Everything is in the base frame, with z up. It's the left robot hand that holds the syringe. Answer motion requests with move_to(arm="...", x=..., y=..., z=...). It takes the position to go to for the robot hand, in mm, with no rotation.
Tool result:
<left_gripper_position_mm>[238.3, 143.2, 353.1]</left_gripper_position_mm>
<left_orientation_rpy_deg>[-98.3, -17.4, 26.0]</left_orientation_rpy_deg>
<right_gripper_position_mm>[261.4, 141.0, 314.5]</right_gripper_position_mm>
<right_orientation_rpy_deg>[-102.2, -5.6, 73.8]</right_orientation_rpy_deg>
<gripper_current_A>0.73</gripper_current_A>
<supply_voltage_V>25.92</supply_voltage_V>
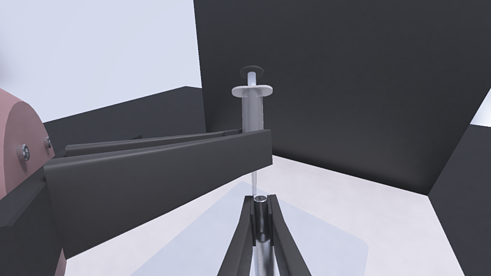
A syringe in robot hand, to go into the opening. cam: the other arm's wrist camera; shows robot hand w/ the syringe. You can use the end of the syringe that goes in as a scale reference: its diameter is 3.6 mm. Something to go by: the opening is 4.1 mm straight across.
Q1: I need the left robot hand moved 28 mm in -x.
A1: move_to(arm="left", x=210.3, y=143.2, z=353.1)
